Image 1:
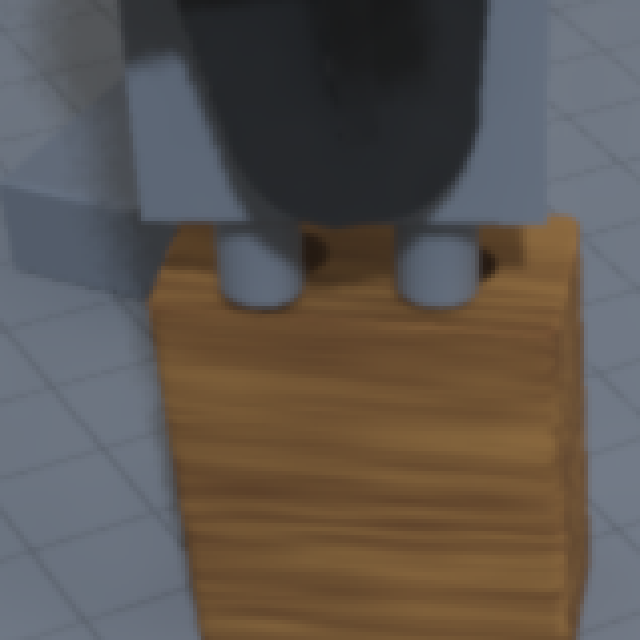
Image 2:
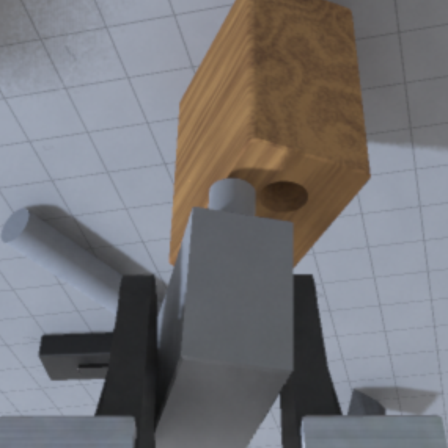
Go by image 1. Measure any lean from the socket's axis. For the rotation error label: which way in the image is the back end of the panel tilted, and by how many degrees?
Right, 2°
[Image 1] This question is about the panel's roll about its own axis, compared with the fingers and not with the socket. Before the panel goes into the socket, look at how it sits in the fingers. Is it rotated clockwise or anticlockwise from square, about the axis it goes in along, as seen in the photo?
It's rotated clockwise from square.
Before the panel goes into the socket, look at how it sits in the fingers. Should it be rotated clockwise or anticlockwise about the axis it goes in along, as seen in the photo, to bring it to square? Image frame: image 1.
It should be rotated anticlockwise.
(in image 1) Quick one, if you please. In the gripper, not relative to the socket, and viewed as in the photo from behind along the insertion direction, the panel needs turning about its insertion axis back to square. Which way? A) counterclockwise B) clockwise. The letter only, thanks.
A
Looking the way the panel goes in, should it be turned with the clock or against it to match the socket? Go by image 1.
With it
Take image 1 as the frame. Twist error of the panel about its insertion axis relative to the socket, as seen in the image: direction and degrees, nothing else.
counterclockwise 11°
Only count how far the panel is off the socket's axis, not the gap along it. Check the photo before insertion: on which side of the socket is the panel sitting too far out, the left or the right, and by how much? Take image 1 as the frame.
The left, 2 mm
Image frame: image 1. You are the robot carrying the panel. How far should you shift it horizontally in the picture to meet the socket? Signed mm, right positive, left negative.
+2 mm
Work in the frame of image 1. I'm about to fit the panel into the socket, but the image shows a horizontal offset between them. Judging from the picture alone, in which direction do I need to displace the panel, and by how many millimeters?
Right, 2 mm.
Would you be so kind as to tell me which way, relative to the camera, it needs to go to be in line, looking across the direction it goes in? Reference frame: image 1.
Away from the camera
